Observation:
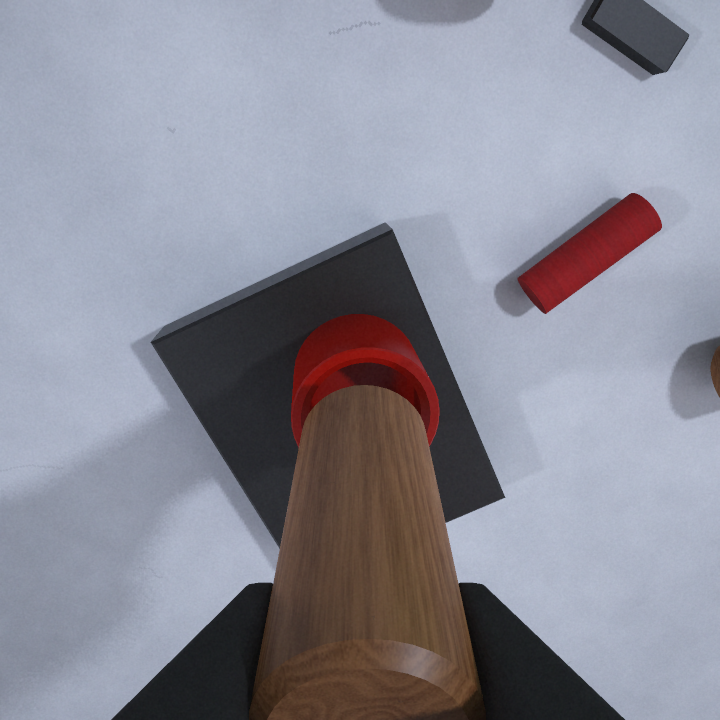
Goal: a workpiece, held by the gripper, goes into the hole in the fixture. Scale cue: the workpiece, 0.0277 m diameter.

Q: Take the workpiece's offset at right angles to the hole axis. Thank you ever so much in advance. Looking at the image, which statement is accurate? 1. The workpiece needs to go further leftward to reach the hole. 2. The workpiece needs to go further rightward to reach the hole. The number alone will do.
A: 2
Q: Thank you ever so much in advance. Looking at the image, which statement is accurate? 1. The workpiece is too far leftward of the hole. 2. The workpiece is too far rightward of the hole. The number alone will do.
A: 1
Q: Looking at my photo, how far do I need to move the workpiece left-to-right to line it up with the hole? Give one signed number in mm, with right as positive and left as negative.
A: +1.4 mm
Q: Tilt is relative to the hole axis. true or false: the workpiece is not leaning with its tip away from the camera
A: true
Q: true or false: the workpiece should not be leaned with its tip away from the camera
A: false
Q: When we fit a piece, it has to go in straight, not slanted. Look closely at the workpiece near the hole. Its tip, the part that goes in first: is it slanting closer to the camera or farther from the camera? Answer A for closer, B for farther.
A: A
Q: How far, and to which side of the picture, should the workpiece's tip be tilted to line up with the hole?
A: 5° to the left
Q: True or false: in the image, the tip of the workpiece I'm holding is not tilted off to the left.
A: True
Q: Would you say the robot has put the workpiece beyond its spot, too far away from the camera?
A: No
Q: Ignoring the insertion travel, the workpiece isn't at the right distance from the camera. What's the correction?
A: Move it farther from the camera.
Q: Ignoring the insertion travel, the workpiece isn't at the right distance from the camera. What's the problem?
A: It's too close to the camera.
